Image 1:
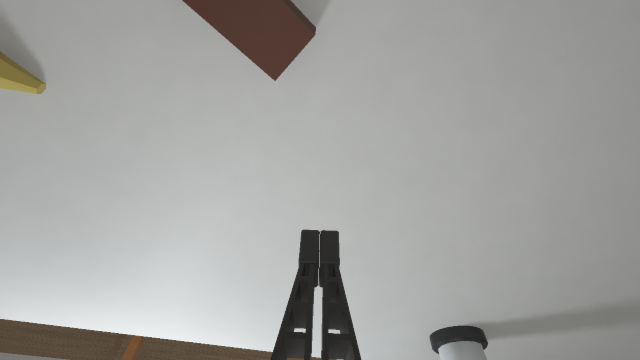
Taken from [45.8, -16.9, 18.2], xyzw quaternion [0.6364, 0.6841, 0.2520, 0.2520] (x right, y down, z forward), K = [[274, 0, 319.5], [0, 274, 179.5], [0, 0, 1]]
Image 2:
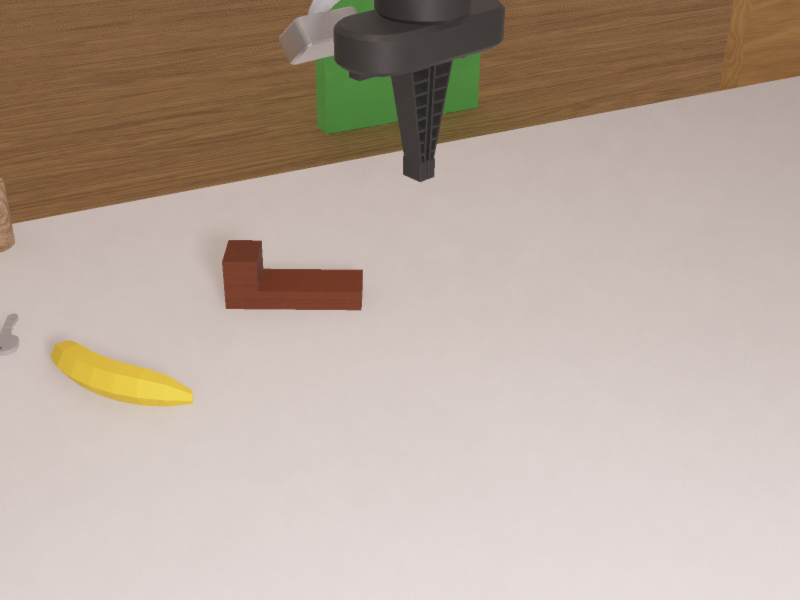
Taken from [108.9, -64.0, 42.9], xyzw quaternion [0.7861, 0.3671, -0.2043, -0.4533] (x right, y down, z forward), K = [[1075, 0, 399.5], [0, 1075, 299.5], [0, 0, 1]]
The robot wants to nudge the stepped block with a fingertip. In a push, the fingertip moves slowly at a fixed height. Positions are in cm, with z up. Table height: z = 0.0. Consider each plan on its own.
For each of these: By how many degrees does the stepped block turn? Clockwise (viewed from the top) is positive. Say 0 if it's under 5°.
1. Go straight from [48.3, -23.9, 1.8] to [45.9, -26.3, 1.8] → 15
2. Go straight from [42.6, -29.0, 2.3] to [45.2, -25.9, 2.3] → 0
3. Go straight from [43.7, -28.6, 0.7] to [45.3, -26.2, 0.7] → 0
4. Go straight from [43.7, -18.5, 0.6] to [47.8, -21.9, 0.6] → 27
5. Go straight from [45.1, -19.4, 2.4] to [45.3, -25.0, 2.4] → -25
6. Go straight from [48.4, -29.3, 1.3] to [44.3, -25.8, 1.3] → 31
